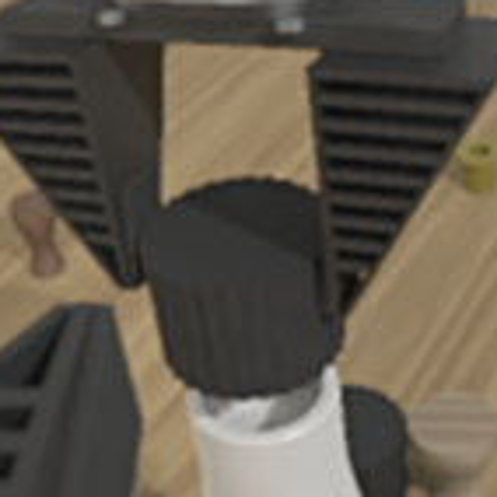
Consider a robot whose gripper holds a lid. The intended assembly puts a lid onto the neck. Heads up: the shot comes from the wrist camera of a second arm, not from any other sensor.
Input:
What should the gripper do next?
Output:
It's lined up and straight, so guide it straight on.
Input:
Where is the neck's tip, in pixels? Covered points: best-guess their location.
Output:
[261, 387]
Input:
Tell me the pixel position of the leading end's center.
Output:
[254, 337]
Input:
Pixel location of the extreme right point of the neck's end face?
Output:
[334, 376]
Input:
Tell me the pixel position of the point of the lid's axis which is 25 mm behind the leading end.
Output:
[239, 244]
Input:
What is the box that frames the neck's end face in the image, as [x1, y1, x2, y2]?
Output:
[189, 339, 334, 440]
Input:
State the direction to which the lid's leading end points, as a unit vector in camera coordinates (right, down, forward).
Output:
[0.05, 0.76, 0.65]
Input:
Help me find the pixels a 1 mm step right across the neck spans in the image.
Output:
4.5
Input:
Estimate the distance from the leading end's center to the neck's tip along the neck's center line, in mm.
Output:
14.6 mm
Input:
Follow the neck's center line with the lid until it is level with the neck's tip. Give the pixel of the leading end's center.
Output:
[261, 387]
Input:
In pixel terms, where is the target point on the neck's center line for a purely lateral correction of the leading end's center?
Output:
[254, 337]
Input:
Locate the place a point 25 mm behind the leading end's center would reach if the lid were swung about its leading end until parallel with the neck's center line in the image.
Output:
[239, 244]
